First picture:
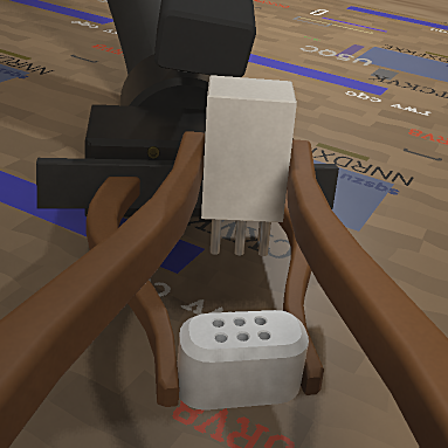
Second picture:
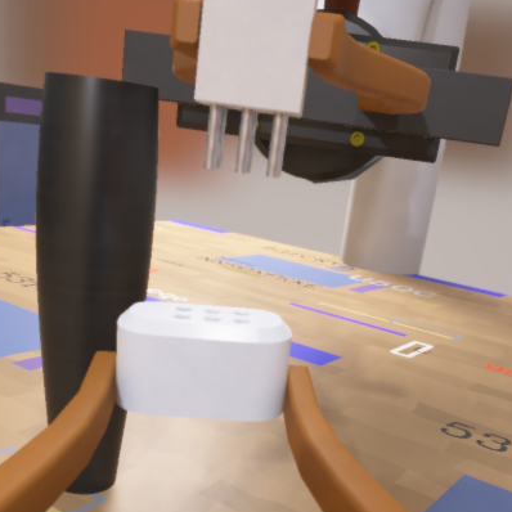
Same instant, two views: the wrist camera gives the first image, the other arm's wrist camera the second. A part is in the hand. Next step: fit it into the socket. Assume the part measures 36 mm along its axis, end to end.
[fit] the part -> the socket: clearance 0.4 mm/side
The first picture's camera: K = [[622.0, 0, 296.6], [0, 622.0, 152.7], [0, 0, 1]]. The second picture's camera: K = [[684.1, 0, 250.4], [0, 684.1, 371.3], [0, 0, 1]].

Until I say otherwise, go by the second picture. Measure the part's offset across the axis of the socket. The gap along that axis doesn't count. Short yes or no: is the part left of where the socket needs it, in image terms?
No
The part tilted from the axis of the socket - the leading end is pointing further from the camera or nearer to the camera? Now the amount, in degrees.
Nearer, 1 degree
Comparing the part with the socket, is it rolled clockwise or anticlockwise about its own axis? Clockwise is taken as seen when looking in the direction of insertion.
Clockwise
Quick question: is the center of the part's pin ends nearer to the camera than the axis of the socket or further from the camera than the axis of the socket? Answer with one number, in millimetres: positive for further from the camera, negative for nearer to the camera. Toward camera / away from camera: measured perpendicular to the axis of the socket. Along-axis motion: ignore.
2
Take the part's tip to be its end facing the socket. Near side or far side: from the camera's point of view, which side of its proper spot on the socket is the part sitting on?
Far side
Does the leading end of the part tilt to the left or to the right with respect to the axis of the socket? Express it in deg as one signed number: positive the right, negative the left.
-2
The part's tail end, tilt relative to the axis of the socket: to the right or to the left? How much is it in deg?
Right, 2 degrees
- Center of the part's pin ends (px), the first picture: (239, 245)
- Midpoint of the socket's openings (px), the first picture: (241, 328)
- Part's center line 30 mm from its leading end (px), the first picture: (249, 117)
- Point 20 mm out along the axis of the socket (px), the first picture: (250, 257)
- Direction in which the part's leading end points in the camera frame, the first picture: [-0.11, 0.89, 0.44]
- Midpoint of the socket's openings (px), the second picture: (212, 314)
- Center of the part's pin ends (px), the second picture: (242, 172)
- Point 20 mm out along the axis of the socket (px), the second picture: (221, 197)
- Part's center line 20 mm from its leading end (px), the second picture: (258, 39)
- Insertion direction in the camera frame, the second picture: [-0.09, 0.94, 0.34]
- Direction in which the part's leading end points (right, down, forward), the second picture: [-0.13, 0.94, 0.32]
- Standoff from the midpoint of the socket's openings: 24 mm
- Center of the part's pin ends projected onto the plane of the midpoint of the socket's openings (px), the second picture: (230, 313)
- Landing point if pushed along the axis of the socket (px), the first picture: (228, 333)
